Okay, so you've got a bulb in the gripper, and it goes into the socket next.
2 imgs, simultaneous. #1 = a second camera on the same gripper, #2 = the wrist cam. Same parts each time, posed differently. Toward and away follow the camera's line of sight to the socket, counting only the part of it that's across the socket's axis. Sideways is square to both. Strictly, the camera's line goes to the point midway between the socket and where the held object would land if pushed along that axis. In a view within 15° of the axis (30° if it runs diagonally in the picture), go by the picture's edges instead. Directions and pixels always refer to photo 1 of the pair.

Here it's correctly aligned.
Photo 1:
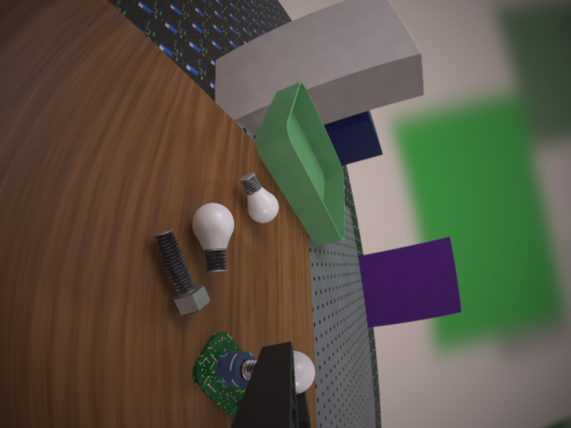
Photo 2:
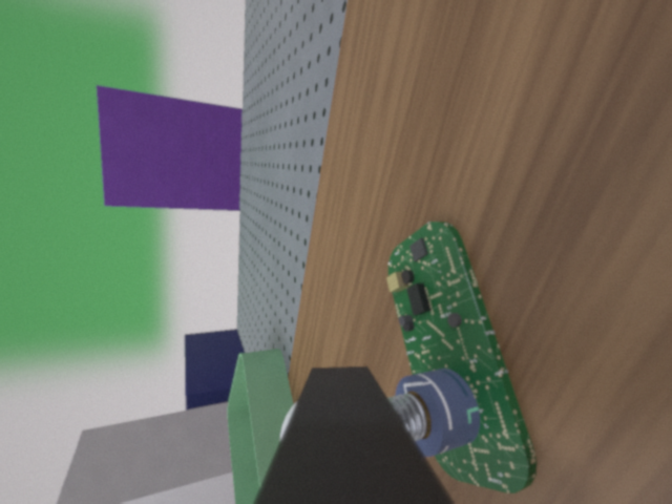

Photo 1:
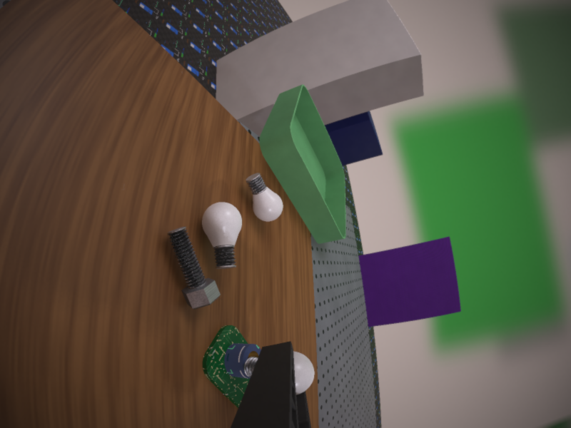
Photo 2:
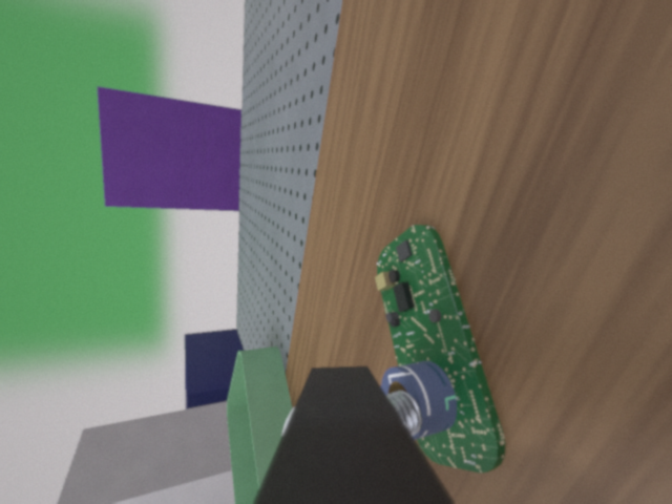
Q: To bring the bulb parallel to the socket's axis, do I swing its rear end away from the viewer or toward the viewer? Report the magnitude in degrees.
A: away, 6 degrees
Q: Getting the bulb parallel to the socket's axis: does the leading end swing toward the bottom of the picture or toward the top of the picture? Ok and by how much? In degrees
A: down, 5 degrees
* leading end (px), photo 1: (250,366)
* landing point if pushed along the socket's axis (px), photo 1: (248,366)

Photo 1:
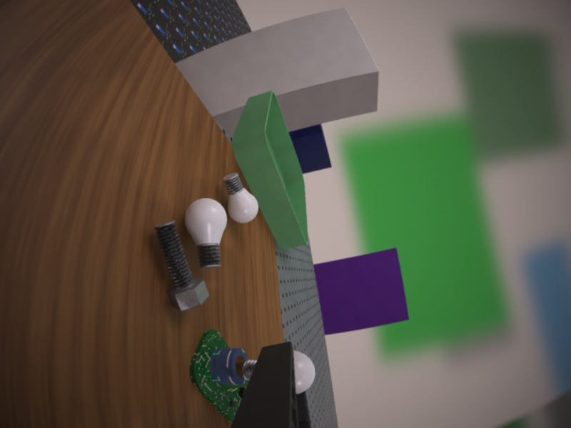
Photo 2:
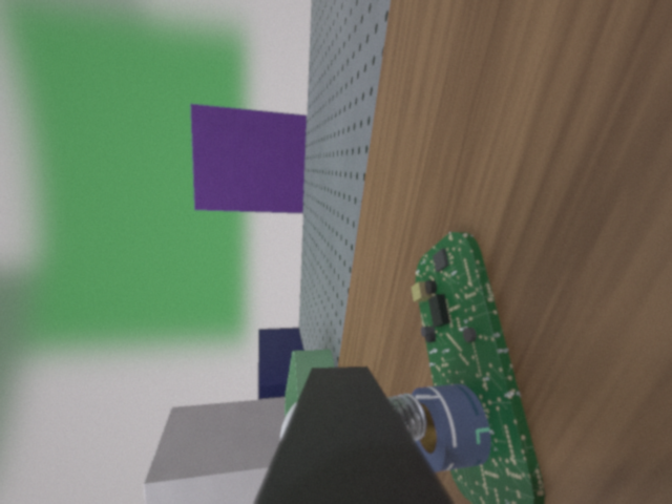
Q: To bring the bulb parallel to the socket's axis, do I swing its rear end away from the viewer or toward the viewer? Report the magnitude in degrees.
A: away, 11 degrees
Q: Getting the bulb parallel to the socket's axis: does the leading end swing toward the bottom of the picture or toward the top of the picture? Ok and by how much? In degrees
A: down, 5 degrees
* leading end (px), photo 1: (248,369)
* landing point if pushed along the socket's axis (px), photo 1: (243,370)

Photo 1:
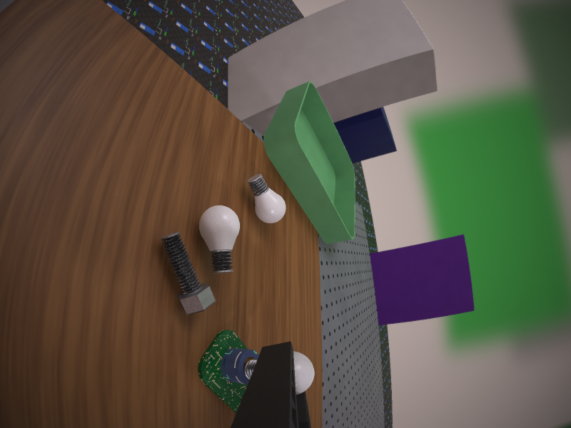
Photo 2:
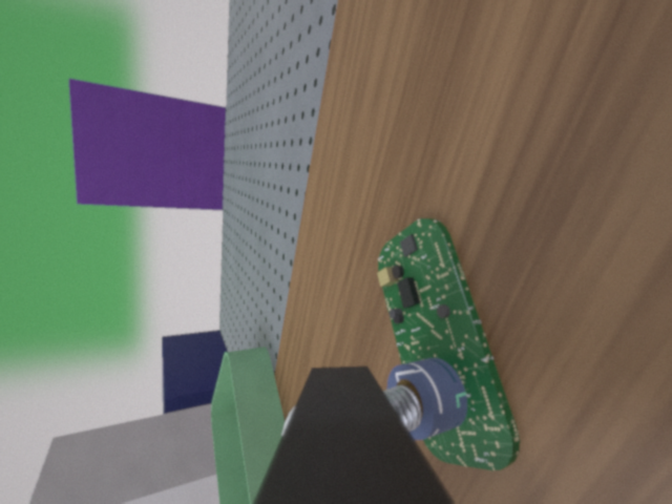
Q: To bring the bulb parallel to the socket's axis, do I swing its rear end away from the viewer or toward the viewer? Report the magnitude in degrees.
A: away, 5 degrees
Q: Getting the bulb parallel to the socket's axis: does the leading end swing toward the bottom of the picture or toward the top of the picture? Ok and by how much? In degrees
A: 0 degrees
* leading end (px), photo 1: (251,369)
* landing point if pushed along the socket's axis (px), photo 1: (248,369)

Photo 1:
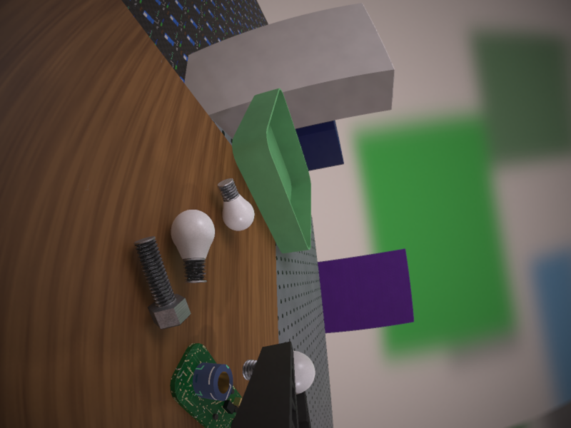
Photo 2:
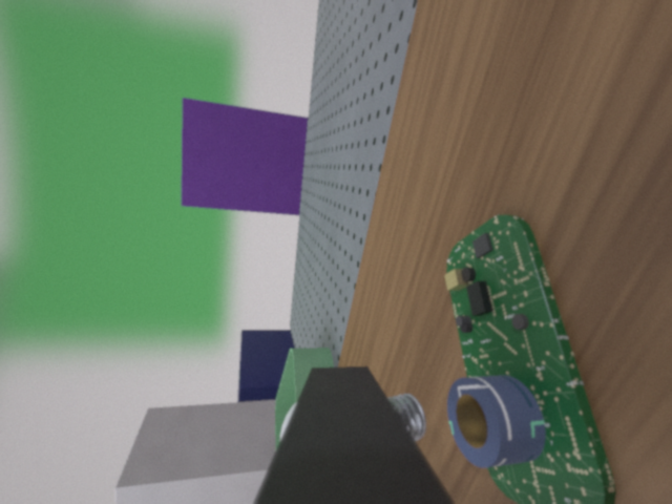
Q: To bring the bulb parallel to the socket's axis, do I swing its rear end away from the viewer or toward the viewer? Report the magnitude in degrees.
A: away, 10 degrees
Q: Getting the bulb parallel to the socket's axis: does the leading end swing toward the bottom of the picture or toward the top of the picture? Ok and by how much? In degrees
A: down, 2 degrees
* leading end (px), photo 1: (248,369)
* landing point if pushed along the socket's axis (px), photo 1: (230,368)
